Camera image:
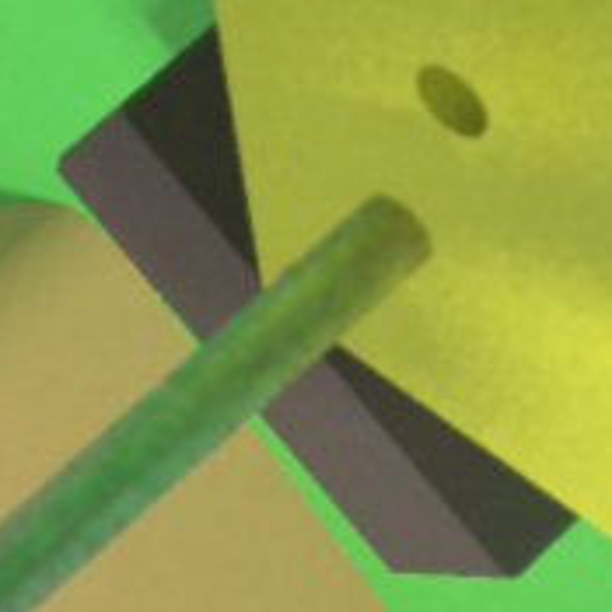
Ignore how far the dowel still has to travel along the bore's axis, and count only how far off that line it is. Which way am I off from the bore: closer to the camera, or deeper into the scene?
Deeper into the scene.
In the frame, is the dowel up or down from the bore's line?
It's down from the line in the frame.
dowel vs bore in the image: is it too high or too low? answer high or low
low
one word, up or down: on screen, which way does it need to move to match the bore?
up
